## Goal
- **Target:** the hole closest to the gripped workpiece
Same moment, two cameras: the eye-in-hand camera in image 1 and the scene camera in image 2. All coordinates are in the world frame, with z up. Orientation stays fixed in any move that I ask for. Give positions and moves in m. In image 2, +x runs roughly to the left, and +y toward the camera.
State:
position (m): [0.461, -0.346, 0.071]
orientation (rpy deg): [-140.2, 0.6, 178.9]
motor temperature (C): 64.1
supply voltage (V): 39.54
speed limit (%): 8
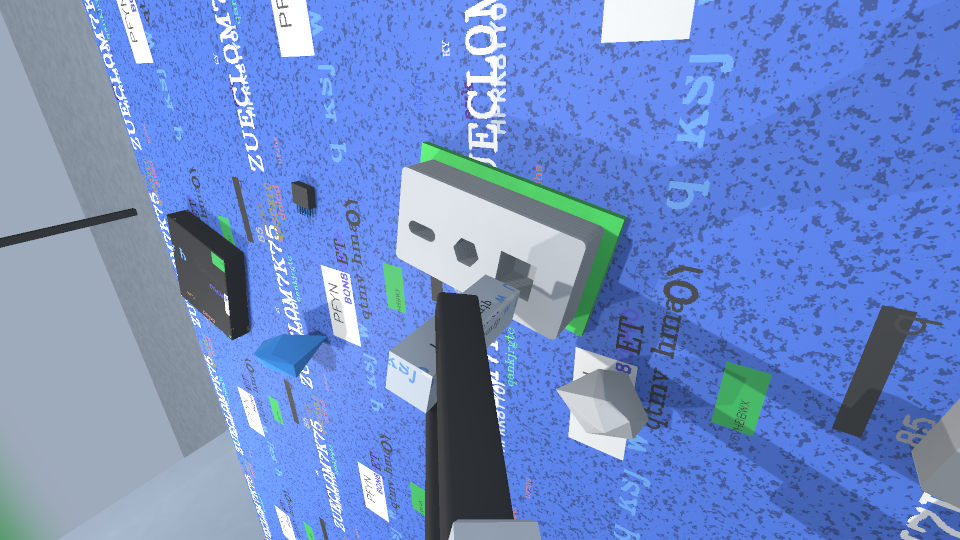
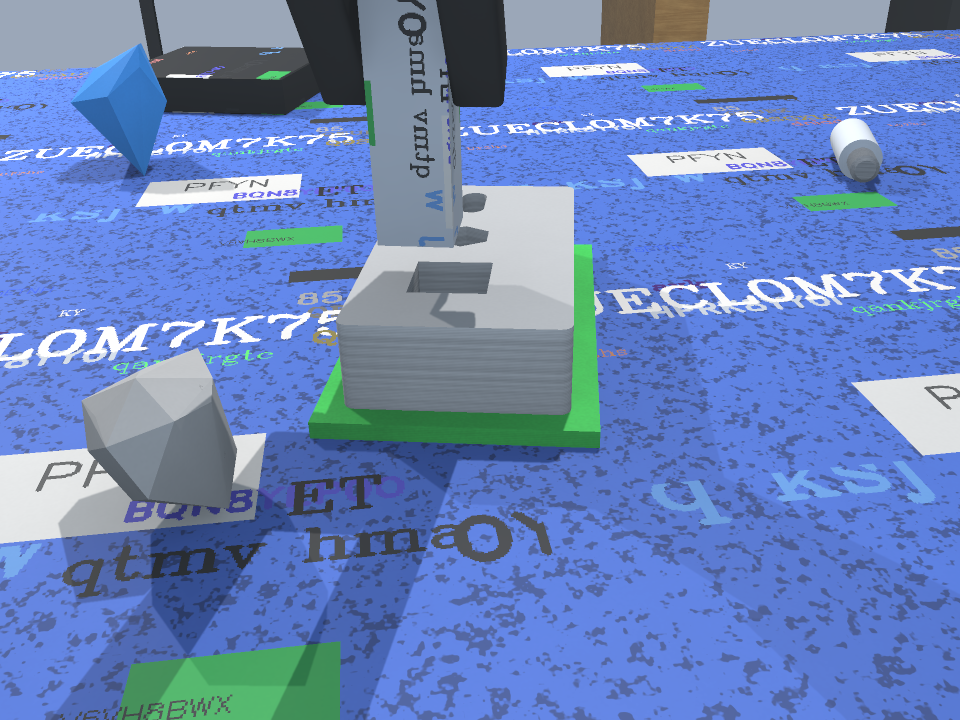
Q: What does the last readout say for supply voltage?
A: 39.54 V
